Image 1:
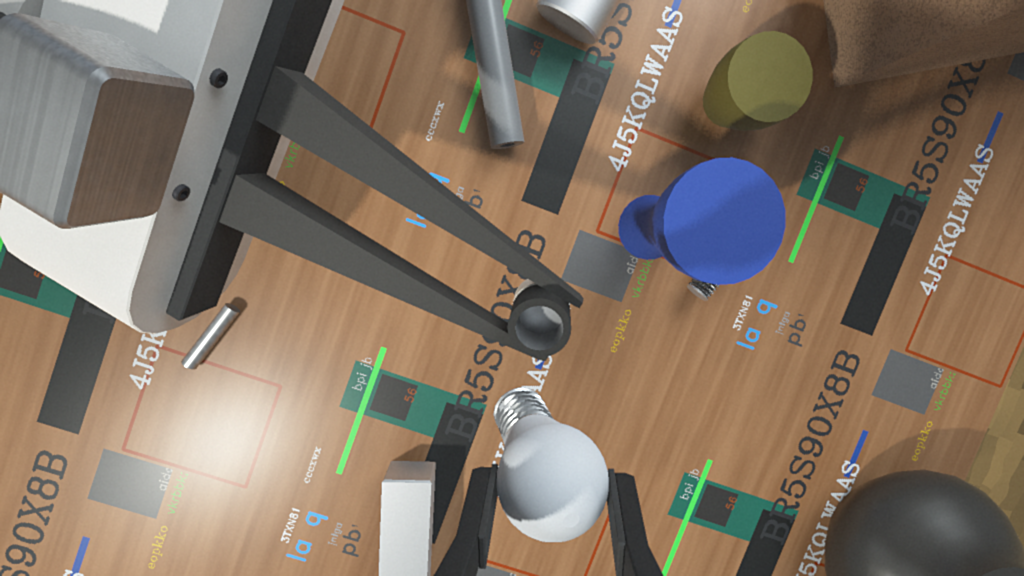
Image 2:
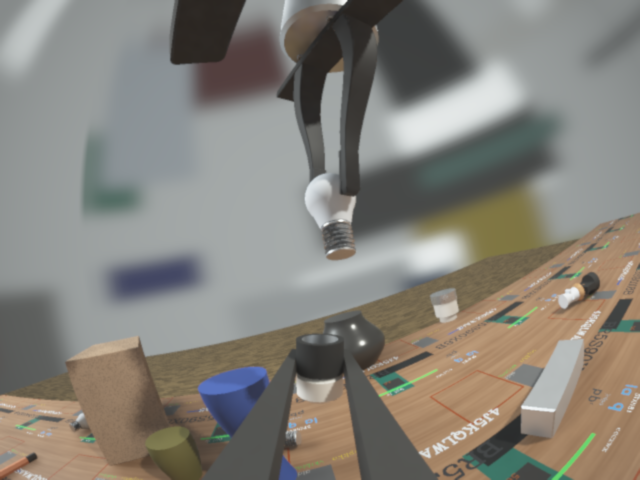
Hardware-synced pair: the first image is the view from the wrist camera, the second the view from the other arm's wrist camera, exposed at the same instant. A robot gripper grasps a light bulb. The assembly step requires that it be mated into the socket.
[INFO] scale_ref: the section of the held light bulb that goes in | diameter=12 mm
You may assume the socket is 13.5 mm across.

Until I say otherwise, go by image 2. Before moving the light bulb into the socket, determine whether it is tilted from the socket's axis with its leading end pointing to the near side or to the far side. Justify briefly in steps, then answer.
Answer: If it were straight, the light bulb would be seen about 93° from end-on
It's seen about 109° from end-on
Its tail end leans 109 - 93 = 16° to the far side, so its leading end points to the near side
Final answer: near side
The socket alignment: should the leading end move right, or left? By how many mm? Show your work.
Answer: Leading end at (341, 255), socket at (319, 338)
Gap along the axis ≈ 31.5 mm
Pushed straight in, it lands at (341, 338)
Its miss has a component of 21.1 px right
Scale that way ≈ 2.67 px/mm
Offset = 21.1 / 2.67 = 7.9 mm
Final answer: left, 7.9 mm
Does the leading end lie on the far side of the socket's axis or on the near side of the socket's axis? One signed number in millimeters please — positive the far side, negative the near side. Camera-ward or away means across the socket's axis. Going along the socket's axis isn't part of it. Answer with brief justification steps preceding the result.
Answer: Image 2: leading end at (341, 255), socket at (319, 338)
Image 1: leading end at (518, 409), socket at (539, 328)
Let g be the gap along the axis, d the offset away from image 2's camera, and s the offset to the right in image 2
s ≈ 7.9 mm
In image 2 it looks 30.5 mm out along the axis: 0.97 g + 0.26 d - 0.01 s = 30.5
In image 1 it looks -3.1 mm across the axis (right is positive): 0.89 d - 0.45 s = -3.1
Solving: g = 31.4 mm, d = 0.5 mm
Final answer: +0.5
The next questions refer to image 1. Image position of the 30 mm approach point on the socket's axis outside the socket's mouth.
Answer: (534, 379)
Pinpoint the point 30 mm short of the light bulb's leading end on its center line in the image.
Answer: (560, 498)
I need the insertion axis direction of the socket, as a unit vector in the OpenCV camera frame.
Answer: [0.07, -0.31, 0.95]
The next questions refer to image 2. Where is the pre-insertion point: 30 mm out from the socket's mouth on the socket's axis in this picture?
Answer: (319, 259)
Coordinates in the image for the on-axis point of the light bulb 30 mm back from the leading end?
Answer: (328, 188)
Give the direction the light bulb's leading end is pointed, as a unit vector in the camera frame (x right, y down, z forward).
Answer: [0.14, 0.91, -0.40]
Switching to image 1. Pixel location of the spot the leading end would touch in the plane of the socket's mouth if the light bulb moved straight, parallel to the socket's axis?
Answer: (526, 350)
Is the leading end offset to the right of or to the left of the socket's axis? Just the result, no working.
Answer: left
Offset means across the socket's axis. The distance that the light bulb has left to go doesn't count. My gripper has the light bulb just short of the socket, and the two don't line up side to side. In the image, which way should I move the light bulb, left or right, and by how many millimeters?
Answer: Right, 2.9 mm
